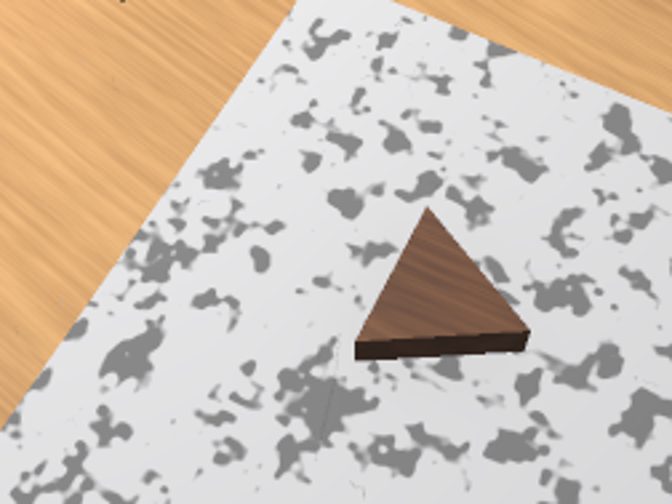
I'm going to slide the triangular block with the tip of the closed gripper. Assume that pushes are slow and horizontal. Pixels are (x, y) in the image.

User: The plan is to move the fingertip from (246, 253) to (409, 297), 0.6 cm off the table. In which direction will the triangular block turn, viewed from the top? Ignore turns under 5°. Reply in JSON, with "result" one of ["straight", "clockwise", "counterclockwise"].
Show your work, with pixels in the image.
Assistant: In the image, it goes mostly right.
The center of mass is at (435, 302).
The push's line passes through the center of mass.
Pushing right, through the center of mass, slides it with almost no turn.
Answer: {"result": "straight"}
